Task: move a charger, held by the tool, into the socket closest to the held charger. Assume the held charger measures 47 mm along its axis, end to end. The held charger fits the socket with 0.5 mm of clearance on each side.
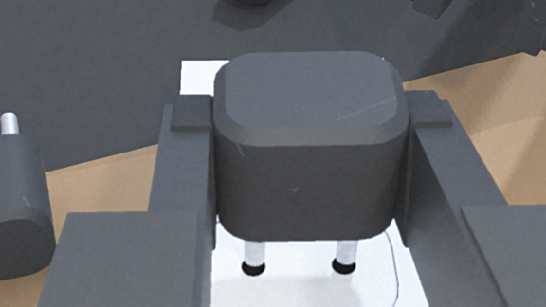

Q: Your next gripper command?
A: It's lined up and straight, so slide it straight in.
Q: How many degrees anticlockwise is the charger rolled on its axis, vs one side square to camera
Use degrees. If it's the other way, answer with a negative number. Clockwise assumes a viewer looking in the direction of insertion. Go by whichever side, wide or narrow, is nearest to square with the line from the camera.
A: 6
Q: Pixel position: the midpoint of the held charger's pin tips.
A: x=300, y=258
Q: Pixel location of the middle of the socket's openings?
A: x=298, y=265
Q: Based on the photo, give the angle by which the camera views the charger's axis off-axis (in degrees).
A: 39°
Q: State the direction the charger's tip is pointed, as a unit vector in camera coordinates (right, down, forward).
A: [0.01, 0.72, 0.70]
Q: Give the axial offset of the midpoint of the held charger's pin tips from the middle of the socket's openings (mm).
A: 2.5 mm
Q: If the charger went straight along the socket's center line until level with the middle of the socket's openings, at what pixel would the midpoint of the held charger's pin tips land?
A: x=299, y=266
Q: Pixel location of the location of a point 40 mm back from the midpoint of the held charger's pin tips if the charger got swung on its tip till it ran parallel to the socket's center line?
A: x=308, y=116
